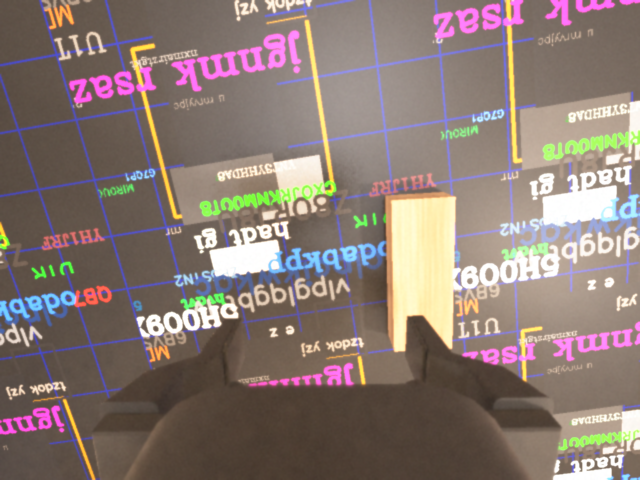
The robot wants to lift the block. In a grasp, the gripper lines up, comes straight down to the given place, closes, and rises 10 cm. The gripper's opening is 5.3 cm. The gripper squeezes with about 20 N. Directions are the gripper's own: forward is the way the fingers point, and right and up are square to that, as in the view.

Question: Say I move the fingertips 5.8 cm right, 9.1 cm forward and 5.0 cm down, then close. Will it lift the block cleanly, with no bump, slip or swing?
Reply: Yes
